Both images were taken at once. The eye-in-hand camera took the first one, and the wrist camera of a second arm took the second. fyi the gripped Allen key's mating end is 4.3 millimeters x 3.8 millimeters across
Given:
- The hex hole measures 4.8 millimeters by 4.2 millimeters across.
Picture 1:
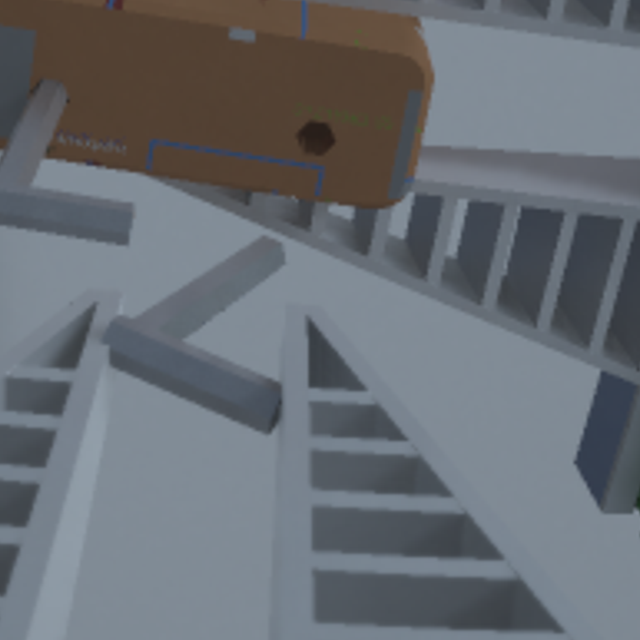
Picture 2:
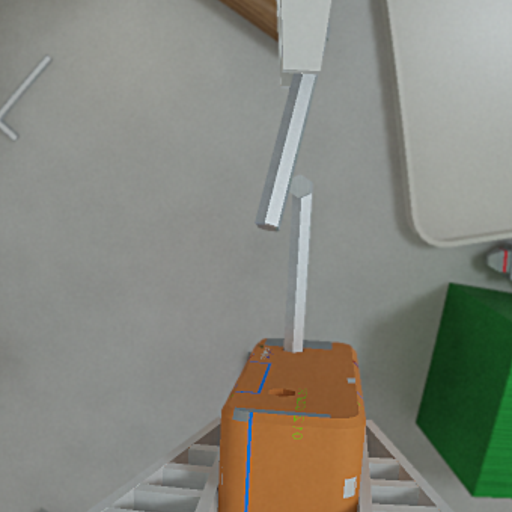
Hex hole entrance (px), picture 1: (315,138)
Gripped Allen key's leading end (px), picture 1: (268,254)
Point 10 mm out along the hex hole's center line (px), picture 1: (316,169)
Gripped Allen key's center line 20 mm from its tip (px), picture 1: (204,298)
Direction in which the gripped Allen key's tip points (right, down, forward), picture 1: [0.34, -0.08, 0.94]
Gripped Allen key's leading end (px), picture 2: (266,227)
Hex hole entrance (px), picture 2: (281,392)
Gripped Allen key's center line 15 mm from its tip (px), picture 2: (288,143)
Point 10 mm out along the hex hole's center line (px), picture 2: (285,330)
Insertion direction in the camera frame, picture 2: [-0.05, 0.99, 0.15]
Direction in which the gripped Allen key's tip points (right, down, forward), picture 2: [-0.24, 0.96, -0.15]
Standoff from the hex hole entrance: 26 mm
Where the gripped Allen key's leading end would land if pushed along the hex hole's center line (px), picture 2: (258,383)
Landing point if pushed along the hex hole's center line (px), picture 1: (272,164)

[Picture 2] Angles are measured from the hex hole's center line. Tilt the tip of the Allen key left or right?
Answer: Right

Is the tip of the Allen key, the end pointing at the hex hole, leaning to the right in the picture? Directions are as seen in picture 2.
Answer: No

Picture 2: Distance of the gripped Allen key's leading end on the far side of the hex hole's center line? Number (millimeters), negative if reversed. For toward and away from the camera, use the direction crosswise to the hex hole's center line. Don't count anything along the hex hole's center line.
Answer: +5

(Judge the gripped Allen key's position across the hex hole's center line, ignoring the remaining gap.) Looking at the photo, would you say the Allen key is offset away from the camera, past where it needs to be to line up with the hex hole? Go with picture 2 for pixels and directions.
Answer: Yes

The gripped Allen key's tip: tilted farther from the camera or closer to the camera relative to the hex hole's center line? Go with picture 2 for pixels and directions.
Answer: Closer

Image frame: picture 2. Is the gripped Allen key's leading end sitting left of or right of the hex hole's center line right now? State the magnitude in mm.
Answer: 4 mm left

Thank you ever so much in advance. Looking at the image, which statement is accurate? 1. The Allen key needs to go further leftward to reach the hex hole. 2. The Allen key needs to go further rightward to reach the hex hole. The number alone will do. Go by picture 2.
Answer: 2

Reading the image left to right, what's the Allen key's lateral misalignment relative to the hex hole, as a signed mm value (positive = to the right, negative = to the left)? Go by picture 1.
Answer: -5 mm

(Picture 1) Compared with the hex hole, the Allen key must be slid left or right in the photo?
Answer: Right

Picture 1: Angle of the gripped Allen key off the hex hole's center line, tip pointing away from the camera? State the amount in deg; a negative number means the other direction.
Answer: +12

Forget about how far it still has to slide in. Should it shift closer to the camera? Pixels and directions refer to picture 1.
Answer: Yes

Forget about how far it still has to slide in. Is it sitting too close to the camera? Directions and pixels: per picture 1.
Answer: No
